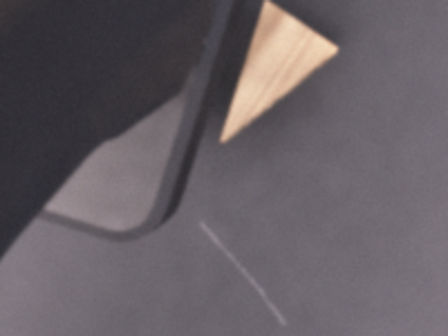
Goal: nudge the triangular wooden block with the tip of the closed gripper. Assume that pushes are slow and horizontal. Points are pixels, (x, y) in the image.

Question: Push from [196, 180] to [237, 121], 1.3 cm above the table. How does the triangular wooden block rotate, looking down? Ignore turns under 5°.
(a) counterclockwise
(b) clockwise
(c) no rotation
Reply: c
